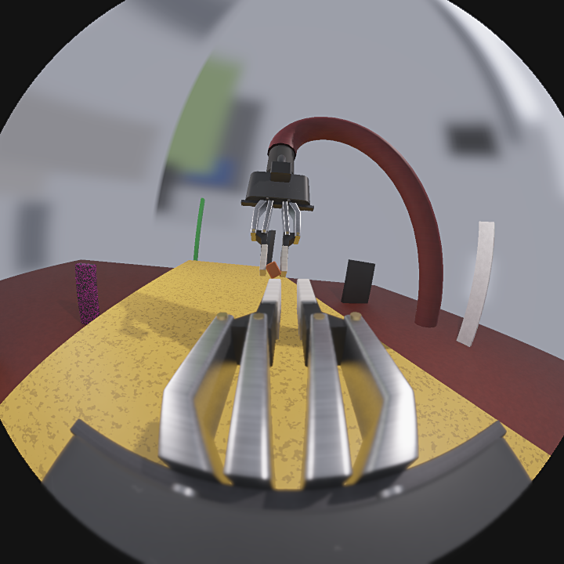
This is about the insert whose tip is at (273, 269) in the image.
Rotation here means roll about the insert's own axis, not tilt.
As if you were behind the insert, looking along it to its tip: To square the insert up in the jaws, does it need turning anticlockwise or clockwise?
Anticlockwise

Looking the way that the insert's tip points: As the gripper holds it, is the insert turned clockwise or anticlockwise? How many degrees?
31° clockwise

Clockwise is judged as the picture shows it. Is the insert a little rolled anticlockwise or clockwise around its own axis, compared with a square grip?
Anticlockwise

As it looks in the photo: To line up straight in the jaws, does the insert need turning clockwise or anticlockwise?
Clockwise
